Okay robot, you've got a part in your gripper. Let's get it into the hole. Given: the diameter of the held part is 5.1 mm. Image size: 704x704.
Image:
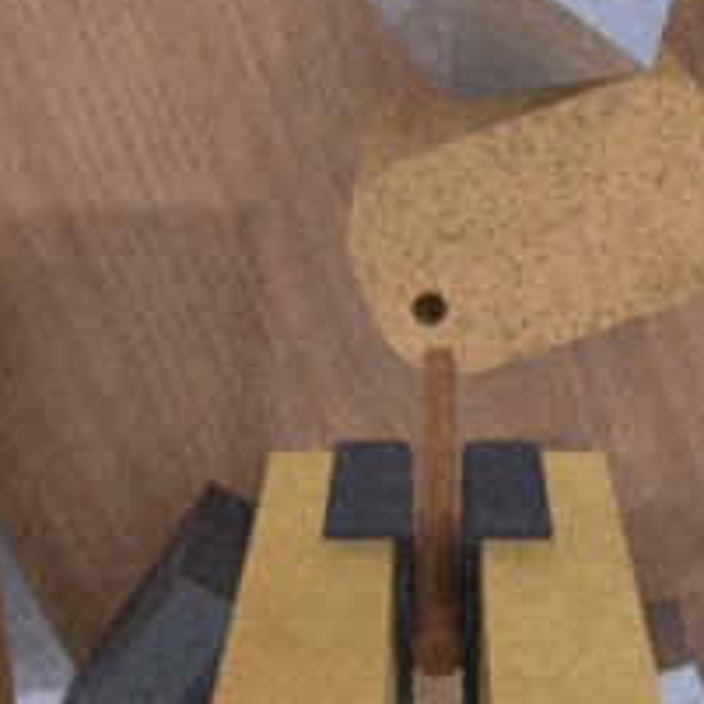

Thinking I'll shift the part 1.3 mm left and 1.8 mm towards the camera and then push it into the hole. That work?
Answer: Yes. It's already straight, so go ahead.
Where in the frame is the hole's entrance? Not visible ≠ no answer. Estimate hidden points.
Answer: (429, 309)
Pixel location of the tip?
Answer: (438, 362)
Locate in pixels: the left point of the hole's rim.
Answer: (411, 309)
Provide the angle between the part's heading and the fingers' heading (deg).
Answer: 0
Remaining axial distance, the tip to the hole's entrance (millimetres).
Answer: 15.6 mm
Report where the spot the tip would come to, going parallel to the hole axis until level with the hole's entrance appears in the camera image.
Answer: (438, 321)
